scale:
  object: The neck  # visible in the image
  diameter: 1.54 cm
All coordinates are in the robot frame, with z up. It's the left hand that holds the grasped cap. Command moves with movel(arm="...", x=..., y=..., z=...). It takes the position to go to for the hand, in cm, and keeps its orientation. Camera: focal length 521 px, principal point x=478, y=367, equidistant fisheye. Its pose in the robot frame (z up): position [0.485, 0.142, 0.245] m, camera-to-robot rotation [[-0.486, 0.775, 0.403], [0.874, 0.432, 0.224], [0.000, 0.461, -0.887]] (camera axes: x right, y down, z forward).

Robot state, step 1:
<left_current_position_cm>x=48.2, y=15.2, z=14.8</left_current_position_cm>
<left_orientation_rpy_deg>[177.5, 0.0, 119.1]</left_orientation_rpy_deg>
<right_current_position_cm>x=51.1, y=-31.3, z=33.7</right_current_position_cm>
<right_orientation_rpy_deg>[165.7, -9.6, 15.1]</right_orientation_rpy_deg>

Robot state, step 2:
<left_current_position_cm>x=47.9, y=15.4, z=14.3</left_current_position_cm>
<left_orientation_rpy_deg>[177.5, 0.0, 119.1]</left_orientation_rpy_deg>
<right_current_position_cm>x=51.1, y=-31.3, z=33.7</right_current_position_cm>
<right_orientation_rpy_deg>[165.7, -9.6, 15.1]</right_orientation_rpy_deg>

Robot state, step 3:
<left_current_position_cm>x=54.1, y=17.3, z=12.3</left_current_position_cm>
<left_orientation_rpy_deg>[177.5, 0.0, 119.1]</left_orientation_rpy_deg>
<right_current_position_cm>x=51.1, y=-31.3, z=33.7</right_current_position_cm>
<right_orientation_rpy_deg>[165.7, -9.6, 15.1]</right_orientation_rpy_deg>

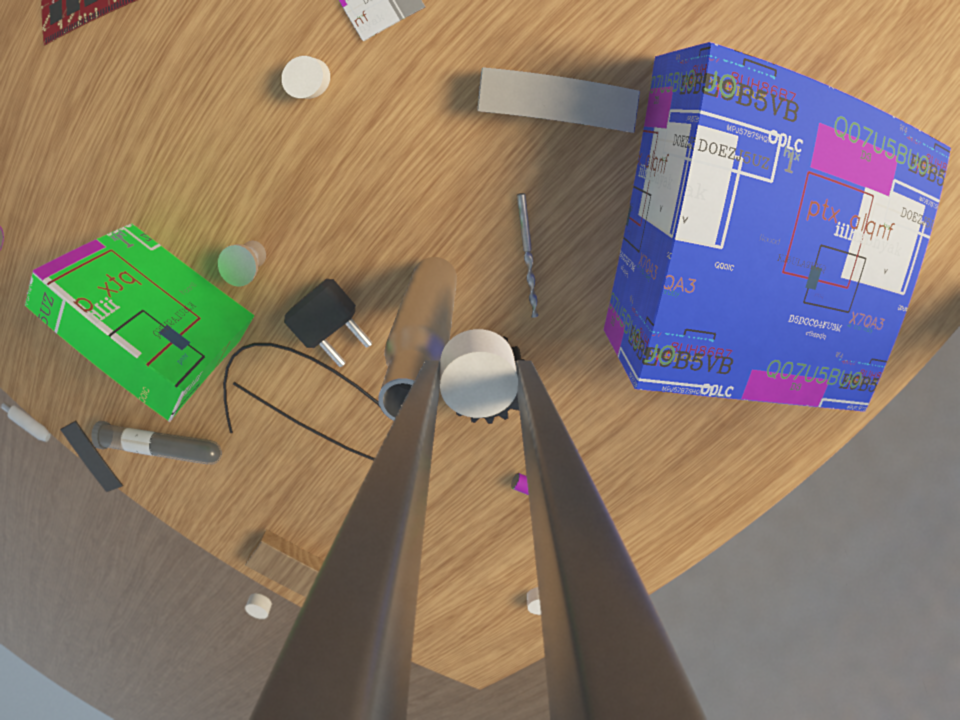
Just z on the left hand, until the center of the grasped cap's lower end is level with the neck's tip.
movel(arm="left", x=54.1, y=17.3, z=11.9)
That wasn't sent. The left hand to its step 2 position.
movel(arm="left", x=47.9, y=15.4, z=14.3)
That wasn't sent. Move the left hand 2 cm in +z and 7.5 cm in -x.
movel(arm="left", x=46.6, y=17.3, z=14.3)
